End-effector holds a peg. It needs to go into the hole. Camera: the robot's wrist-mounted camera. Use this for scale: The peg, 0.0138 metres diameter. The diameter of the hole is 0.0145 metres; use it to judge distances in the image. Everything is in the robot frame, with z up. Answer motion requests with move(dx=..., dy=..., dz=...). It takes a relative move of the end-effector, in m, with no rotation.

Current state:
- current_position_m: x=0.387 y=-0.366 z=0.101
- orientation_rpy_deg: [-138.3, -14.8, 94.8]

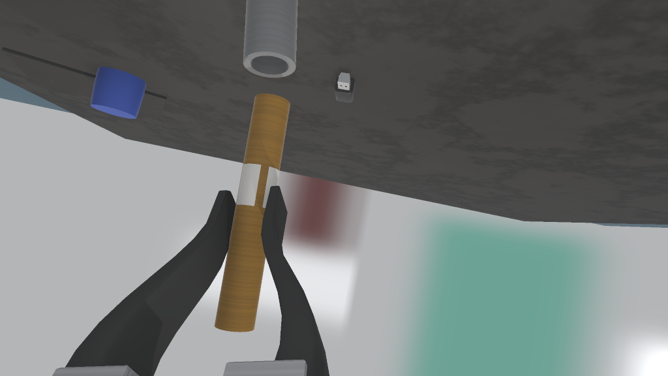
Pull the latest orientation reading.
[-138.3, -14.8, 94.8]
